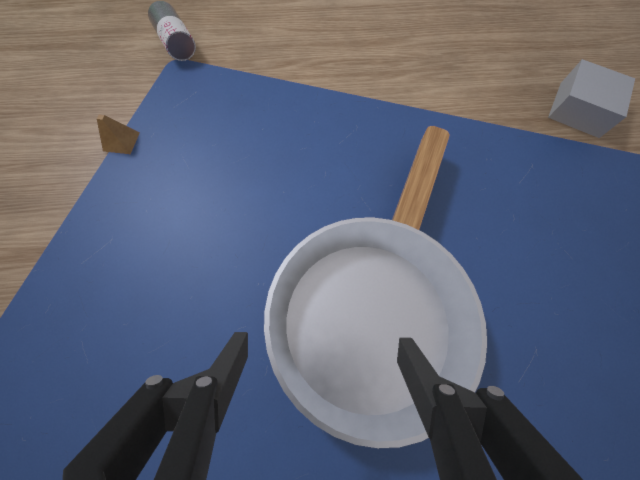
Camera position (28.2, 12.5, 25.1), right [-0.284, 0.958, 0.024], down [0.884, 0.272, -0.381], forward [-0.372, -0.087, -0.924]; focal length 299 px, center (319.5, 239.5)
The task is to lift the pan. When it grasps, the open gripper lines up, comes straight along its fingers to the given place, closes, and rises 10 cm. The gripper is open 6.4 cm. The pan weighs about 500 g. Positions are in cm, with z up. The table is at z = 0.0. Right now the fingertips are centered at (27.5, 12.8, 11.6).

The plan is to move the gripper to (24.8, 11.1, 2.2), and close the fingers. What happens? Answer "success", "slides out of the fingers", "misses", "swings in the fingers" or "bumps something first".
swings in the fingers
